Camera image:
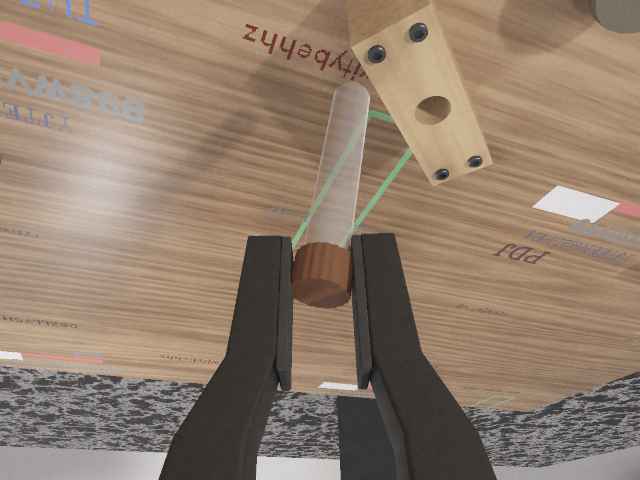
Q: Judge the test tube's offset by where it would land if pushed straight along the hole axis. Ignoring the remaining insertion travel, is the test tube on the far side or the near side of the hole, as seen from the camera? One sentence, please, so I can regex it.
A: It is on the near side.

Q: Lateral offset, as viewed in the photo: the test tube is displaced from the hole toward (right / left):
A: Left

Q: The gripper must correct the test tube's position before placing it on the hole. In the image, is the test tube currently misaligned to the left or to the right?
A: To the left

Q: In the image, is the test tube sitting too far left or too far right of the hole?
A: Left

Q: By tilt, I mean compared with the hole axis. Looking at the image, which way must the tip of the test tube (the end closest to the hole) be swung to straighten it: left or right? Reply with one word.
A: left
